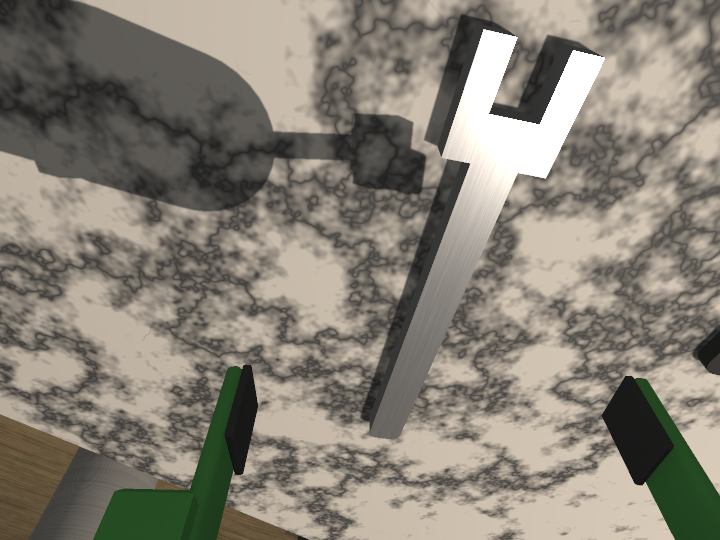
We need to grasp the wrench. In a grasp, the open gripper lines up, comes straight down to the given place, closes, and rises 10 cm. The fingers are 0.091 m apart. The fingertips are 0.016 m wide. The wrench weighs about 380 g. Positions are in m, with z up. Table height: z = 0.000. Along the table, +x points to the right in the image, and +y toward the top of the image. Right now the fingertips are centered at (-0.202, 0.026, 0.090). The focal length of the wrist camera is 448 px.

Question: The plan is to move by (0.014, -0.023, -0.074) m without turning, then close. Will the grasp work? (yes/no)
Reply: no

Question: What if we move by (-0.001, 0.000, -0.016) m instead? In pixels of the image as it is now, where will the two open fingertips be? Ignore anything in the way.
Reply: (263, 340) and (585, 349)
